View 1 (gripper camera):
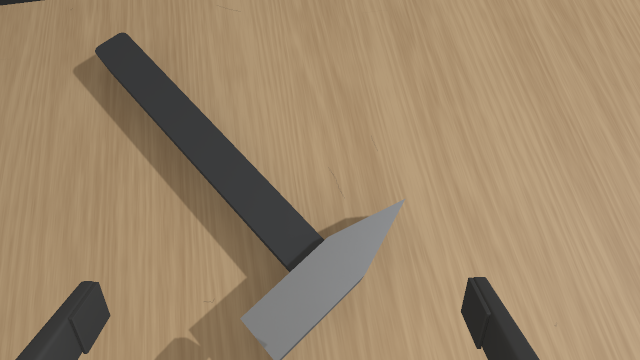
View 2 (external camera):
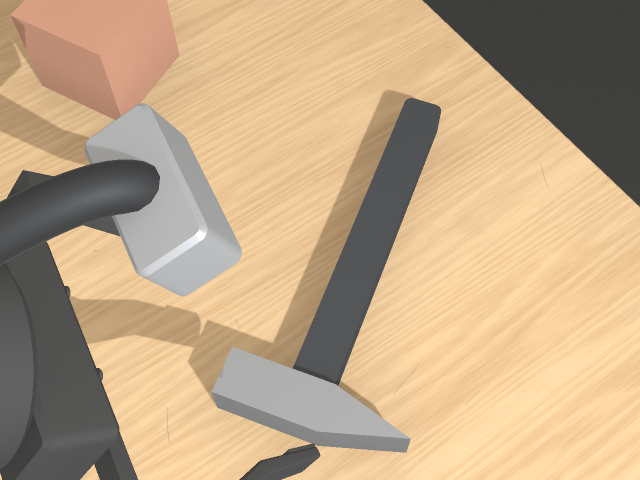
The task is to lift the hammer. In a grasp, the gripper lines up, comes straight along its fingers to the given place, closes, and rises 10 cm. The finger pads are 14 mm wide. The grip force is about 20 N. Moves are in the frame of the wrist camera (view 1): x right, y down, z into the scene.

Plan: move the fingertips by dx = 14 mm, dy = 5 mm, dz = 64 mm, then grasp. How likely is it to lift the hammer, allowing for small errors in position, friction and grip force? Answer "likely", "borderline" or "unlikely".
unlikely

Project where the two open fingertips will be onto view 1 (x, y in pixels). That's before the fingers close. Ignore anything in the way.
(210, 267) and (442, 265)

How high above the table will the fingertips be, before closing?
29 mm

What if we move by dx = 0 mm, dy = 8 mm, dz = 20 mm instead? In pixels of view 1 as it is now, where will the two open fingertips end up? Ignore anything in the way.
(135, 302) and (442, 299)

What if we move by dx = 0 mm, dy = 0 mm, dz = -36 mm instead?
(11, 350) and (526, 344)

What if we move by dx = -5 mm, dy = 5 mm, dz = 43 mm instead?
(150, 279) and (415, 276)

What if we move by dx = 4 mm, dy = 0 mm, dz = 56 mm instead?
(183, 260) and (428, 258)

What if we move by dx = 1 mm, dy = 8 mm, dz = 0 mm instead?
(107, 323) and (466, 319)

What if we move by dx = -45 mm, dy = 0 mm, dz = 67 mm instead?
(88, 255) and (318, 253)

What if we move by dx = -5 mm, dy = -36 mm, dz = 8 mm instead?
(102, 180) and (439, 177)
